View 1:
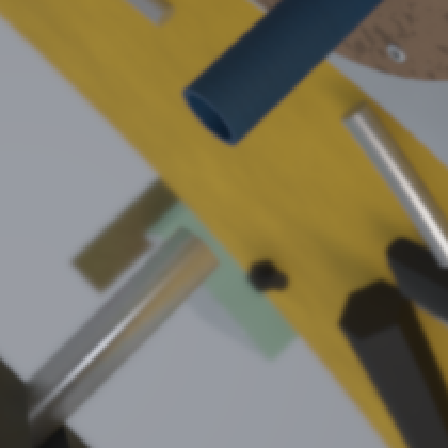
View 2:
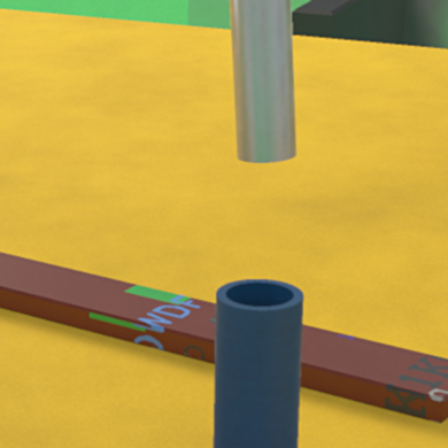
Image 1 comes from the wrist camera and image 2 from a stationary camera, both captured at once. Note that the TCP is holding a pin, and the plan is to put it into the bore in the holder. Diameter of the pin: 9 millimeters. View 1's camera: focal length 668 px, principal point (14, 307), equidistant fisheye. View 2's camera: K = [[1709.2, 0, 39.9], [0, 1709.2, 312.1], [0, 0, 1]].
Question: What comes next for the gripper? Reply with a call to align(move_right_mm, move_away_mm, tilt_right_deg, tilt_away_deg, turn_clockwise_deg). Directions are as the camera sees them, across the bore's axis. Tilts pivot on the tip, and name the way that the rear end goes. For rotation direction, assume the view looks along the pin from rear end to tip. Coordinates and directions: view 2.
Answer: align(-0.5, -14.2, 4, -3, 0)
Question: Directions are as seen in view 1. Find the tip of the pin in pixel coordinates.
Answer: (199, 246)
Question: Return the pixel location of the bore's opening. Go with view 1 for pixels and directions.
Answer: (209, 117)
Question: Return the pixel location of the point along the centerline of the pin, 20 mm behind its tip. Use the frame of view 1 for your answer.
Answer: (111, 336)
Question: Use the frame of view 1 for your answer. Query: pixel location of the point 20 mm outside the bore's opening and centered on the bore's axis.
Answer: (124, 198)
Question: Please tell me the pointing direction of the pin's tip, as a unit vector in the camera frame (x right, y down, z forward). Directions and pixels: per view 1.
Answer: [0.70, -0.71, -0.04]
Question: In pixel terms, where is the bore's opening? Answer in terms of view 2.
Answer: (259, 294)
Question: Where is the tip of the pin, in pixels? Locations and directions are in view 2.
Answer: (266, 155)
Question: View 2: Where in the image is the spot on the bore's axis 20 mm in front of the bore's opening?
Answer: (263, 163)
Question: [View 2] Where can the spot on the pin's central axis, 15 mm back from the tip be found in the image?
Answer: (262, 56)
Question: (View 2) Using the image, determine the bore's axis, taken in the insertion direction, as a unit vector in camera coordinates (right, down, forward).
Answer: [0.02, 0.93, 0.37]
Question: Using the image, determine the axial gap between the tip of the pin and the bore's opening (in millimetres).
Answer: 16.9 mm
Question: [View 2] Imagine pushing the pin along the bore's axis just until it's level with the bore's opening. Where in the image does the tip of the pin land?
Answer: (263, 261)
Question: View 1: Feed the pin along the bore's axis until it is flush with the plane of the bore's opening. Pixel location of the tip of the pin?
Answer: (271, 175)
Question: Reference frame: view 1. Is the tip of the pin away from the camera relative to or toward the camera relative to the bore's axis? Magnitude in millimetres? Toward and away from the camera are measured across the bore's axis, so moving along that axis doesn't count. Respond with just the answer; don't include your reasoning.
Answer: Toward, 3.2 mm
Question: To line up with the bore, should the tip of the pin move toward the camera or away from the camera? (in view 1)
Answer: Away
